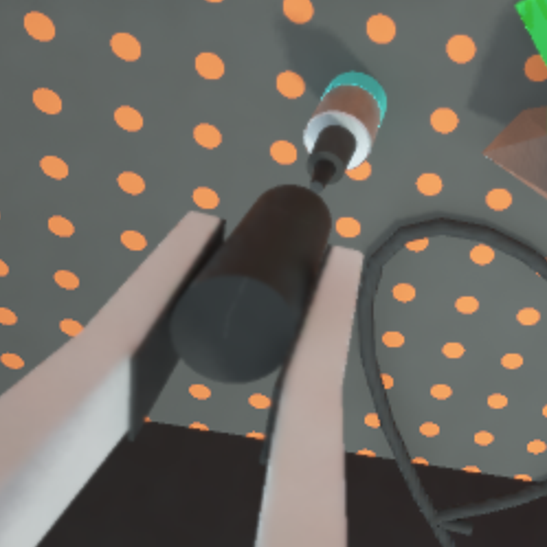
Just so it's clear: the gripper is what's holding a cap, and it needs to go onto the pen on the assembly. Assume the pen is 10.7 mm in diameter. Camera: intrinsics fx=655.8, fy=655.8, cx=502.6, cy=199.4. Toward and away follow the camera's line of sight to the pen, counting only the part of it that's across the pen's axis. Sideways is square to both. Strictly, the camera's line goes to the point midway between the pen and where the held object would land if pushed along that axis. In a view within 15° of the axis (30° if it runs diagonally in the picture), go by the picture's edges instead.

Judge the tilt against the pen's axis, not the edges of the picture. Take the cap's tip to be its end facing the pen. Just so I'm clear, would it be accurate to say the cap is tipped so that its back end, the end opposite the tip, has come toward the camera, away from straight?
Yes
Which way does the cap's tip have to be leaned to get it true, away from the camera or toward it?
Toward
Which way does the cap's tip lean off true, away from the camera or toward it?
Away
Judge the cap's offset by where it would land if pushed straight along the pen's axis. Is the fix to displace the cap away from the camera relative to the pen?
Yes
